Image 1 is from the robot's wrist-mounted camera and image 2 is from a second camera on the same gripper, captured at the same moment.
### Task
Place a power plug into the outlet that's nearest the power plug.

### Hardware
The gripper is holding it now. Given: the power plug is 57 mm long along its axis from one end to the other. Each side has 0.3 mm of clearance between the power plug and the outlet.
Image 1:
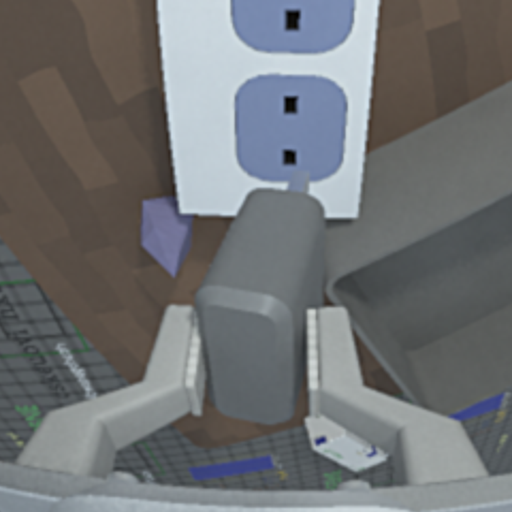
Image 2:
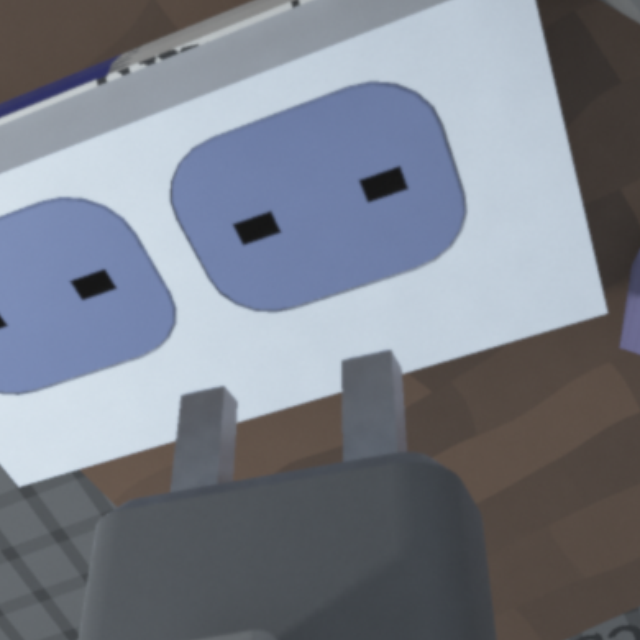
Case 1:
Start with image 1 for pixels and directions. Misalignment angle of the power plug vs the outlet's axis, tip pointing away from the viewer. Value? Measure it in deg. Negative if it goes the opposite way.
8

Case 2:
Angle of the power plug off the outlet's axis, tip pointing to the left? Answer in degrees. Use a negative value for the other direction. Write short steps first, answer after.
Tip at (301, 212)
50 mm back along its center line: (252, 347)
If it were straight, that would be at (303, 370)
The difference has a component of 50.6 px to the left
At about 4.72 px/mm, that's 50.6 / 4.72 = 10.7 mm
Its rear end leans asin(10.7 / 50) = 12° that way, so its tip points to the right
=> -12

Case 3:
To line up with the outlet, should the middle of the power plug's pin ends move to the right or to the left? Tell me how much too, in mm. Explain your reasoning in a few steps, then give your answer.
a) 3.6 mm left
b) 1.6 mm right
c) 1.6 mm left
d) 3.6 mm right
Tip at (301, 212), outlet at (290, 132)
Gap along the axis ≈ 43.1 mm
Pushed straight in, it lands at (301, 119)
Its miss has a component of 10.9 px to the right
Scale that way ≈ 3.06 px/mm
Offset = 10.9 / 3.06 = 3.6 mm
=> a

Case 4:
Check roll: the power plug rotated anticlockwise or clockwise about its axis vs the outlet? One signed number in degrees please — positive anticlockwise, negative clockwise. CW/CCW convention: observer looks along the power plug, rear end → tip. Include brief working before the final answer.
Across its tip, its midline runs from (294, 212) to (309, 213)
Matched to the outlet, that would run from (294, 211) to (309, 214)
So it's rolled about 2° anticlockwise
=> 2

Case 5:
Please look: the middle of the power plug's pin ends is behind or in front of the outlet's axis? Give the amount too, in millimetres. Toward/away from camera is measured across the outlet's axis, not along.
5.4 mm in front

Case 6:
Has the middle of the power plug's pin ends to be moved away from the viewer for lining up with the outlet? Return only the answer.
yes
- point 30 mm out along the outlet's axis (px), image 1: (289, 194)
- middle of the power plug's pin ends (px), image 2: (287, 378)
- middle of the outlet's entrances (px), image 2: (319, 206)
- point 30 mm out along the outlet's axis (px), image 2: (331, 321)
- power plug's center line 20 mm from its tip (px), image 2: (284, 527)
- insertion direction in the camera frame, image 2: [0.00, -0.60, 0.80]
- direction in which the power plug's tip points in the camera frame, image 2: [0.04, -0.78, 0.62]
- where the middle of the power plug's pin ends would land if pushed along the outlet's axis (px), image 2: (280, 200)
